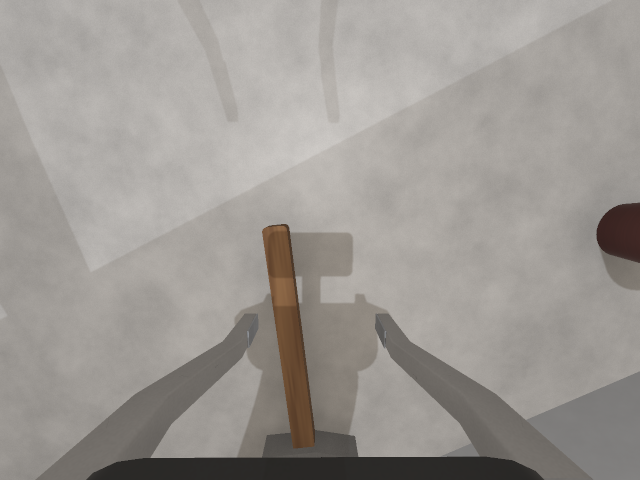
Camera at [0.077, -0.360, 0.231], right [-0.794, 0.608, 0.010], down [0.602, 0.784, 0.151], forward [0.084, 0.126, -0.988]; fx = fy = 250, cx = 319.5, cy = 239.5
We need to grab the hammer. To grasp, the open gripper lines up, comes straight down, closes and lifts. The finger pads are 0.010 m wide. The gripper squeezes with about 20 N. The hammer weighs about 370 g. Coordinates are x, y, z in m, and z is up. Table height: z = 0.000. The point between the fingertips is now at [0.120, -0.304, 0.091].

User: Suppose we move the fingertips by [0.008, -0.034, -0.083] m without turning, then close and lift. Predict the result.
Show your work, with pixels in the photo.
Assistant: Open fingertips: [248, 255] and [325, 255]
Their height above the table: 0.007 m
Way in: clear.
The fingers overlap it by 0.011 m from their tips.
Width at the pads: 0.021 m
Once gripped, the pads press on it about 5° from head-on.
Weight: about 370 g
Center of mass: [300, 437], 0.188 m horizontally from the middle of where it's gripped
That's more twist than the pads can resist.
Answer: It swings in the fingers, since they grip too far from its center of mass.

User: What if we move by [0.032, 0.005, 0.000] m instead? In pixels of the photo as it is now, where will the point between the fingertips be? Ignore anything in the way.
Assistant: [279, 357]

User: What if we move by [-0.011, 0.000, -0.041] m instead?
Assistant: [328, 286]

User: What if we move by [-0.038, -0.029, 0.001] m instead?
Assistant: [339, 245]

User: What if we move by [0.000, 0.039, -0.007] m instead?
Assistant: [353, 360]

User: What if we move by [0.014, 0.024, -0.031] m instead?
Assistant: [321, 336]

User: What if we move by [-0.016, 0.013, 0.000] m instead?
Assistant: [351, 322]

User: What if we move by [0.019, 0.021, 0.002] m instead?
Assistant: [313, 366]

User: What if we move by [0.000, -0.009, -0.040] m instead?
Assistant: [309, 286]
